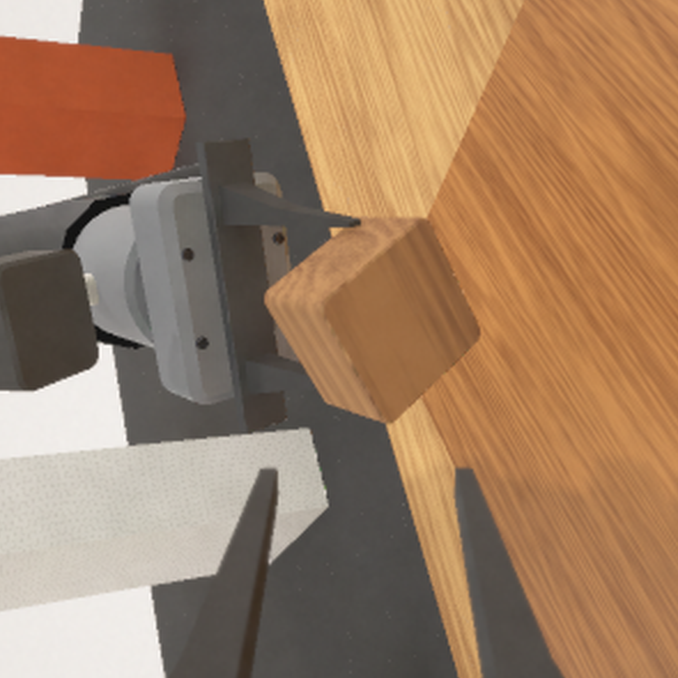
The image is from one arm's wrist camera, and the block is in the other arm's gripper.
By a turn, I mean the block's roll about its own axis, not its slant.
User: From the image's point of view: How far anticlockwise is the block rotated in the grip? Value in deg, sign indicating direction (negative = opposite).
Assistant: 25.3

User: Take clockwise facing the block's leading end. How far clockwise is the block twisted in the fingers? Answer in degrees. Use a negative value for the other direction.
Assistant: -25.3

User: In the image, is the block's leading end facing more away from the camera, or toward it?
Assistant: Toward
